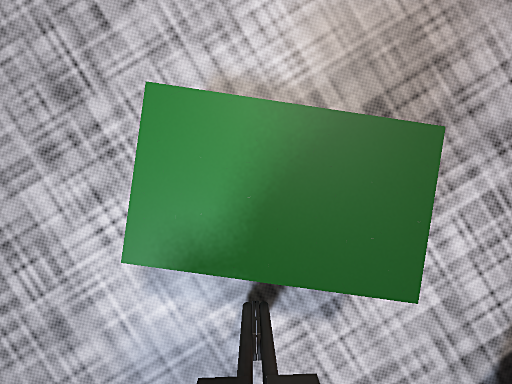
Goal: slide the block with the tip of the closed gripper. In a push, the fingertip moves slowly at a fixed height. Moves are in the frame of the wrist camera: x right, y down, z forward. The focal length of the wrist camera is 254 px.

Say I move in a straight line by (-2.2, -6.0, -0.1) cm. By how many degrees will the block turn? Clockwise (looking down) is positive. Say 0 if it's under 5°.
29

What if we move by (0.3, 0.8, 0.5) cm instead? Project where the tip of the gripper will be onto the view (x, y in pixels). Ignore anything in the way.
(260, 322)

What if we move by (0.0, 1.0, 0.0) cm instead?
(255, 329)
